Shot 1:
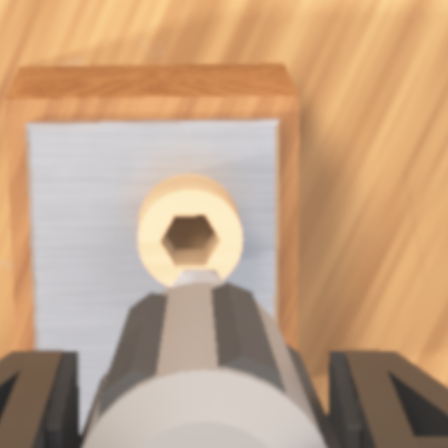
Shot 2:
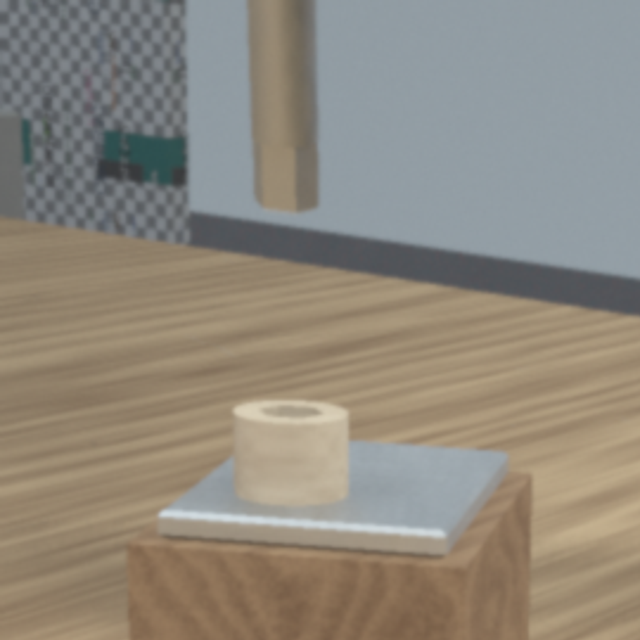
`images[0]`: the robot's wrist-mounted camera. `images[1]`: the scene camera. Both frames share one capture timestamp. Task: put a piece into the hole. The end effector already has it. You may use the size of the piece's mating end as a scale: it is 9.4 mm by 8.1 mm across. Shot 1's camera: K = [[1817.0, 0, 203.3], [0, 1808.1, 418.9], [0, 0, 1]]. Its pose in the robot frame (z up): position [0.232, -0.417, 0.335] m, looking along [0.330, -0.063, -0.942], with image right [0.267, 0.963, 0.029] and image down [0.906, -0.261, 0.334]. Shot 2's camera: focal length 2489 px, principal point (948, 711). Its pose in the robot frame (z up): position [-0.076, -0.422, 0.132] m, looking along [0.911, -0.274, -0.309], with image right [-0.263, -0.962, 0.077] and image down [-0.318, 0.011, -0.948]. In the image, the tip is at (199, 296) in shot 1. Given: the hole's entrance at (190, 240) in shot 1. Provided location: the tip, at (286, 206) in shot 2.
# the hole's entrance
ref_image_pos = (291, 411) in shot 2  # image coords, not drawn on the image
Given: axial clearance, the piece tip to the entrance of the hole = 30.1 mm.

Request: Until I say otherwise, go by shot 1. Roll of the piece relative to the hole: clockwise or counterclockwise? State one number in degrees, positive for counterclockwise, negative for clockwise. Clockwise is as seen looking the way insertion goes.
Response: -1
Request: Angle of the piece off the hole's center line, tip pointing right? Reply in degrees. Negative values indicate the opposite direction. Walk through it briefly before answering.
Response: Tip at (199, 296)
50 mm back along its center line: (200, 339)
If it were straight, that would be at (211, 410)
The difference has a component of 10.2 px left
At about 8.51 px/mm, that's 10.2 / 8.51 = 1.2 mm
Its rear end leans asin(1.2 / 50) = 1° that way, so its tip points right
Final answer: 1
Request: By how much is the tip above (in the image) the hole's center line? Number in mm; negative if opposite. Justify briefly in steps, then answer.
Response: Tip at (199, 296), hole at (190, 240)
Gap along the axis ≈ 30.1 mm
Pushed straight in, it lands at (194, 245)
Its miss has a component of 5.4 px down in the image
Scale that way ≈ 6.08 px/mm
Offset = 5.4 / 6.08 = 0.9 mm
Final answer: -0.9
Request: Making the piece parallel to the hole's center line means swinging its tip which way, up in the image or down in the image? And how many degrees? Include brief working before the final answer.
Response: Tip at (199, 296)
50 mm back along its center line: (200, 339)
If it were straight, that would be at (211, 410)
The difference has a component of 69.7 px up in the image
At about 8.05 px/mm, that's 69.7 / 8.05 = 8.7 mm
Its rear end leans asin(8.7 / 50) = 10° that way, so its tip points down in the image
Final answer: Up, 10°
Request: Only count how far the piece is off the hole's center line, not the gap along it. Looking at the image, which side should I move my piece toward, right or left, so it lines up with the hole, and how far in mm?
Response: Left, 0.7 mm
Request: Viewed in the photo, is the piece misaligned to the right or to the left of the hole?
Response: Right
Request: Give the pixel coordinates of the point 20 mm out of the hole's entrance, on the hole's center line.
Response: (193, 272)
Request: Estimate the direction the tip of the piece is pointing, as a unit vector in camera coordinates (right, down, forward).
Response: [0.00, -0.17, 0.99]
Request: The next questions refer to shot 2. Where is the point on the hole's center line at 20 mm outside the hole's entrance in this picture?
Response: (290, 277)
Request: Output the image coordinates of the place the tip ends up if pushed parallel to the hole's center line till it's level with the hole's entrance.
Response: (288, 410)
